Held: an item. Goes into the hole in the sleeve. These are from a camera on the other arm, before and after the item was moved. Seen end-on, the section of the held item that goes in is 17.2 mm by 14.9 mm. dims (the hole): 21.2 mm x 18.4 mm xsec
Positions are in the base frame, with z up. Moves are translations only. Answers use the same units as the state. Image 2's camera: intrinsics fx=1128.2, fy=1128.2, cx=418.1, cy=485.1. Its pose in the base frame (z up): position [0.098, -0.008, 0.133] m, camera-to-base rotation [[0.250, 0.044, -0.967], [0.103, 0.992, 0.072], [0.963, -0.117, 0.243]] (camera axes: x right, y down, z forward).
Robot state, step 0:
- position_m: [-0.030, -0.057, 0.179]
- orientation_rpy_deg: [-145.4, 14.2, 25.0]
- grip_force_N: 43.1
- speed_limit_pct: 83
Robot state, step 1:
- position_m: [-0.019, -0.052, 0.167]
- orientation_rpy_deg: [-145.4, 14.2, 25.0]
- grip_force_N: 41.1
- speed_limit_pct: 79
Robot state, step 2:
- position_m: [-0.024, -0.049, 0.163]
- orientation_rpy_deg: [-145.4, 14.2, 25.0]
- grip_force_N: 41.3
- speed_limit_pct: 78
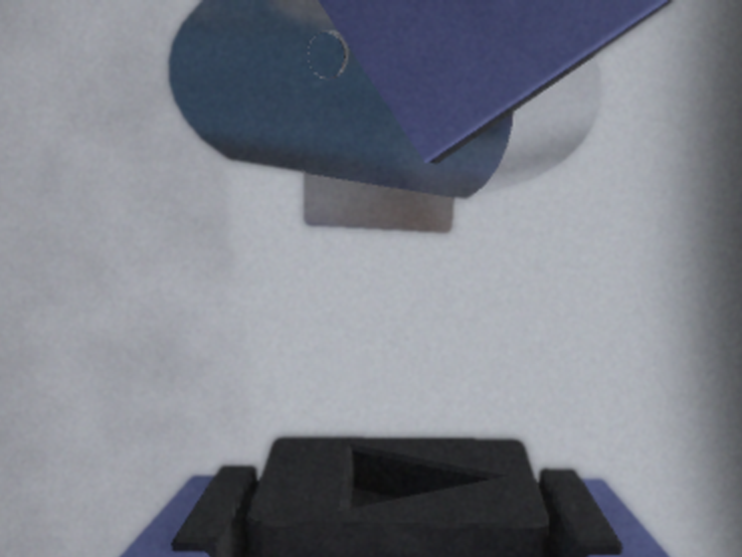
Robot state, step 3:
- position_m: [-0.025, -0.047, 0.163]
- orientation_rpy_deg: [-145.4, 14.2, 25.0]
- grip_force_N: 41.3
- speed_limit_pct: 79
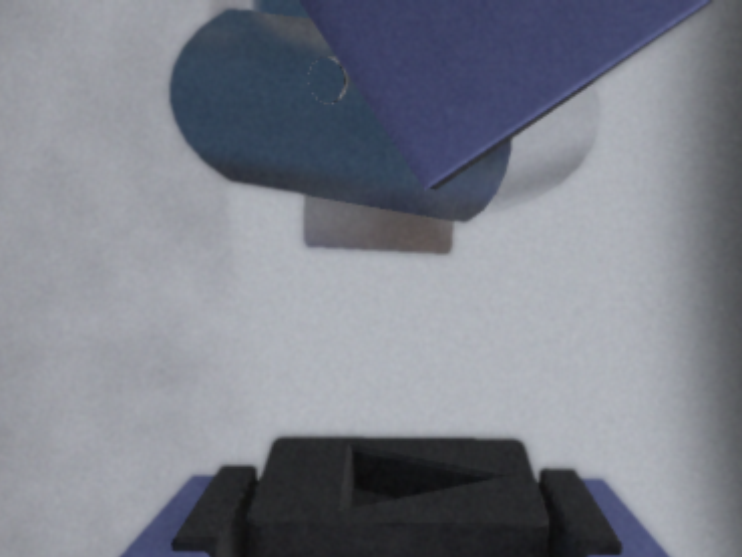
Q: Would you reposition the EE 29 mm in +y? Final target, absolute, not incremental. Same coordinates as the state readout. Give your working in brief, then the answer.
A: Now at [-0.025, -0.047, 0.163]
Move by [0.000, 0.029, 0.000]
x: -0.025 + 0.000 = -0.025
y: -0.047 + 0.029 = -0.018
z: 0.163 + 0.000 = 0.163
Final answer: [-0.025, -0.018, 0.163]

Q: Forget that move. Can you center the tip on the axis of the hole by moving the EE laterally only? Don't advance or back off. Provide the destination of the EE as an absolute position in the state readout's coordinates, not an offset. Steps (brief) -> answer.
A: Now at [-0.025, -0.047, 0.163]
Move by [0.005, 0.002, 0.001]
x: -0.025 + 0.005 = -0.020
y: -0.047 + 0.002 = -0.045
z: 0.163 + 0.001 = 0.164
Final answer: [-0.020, -0.045, 0.164]
